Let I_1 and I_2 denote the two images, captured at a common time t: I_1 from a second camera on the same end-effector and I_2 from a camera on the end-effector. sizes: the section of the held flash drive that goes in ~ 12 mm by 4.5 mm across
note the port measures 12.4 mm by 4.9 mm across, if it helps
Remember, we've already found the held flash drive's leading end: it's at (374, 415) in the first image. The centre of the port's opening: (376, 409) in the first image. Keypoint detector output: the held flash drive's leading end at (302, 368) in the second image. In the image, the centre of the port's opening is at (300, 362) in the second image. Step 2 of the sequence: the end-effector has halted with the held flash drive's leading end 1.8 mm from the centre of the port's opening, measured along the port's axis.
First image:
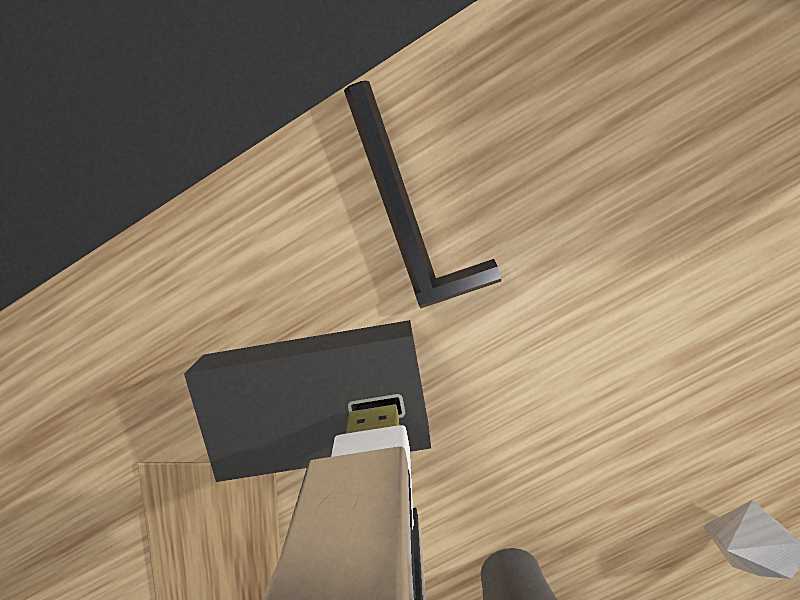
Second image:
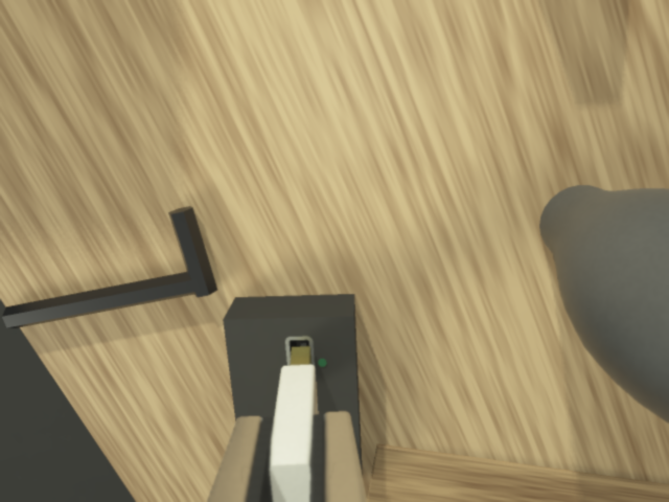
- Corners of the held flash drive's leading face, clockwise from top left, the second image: (291, 346), (310, 345), (313, 390), (295, 391)
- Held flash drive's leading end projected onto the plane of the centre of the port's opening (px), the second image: (303, 365)
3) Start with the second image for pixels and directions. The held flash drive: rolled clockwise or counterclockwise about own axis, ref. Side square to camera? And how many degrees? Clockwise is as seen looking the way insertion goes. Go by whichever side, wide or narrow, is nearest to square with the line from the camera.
Counterclockwise, 8 degrees
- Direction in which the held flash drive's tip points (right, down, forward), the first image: [-0.01, -0.31, 0.95]
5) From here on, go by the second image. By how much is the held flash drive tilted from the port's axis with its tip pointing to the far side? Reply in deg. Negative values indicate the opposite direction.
1
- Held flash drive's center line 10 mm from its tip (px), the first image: (372, 437)
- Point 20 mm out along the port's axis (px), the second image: (290, 411)
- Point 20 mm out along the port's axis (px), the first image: (373, 451)
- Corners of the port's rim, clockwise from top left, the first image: (350, 404), (399, 396), (402, 414), (354, 421)
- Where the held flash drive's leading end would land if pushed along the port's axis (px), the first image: (374, 412)
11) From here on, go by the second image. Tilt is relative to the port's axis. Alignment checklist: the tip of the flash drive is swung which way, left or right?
left
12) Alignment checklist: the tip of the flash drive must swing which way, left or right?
right
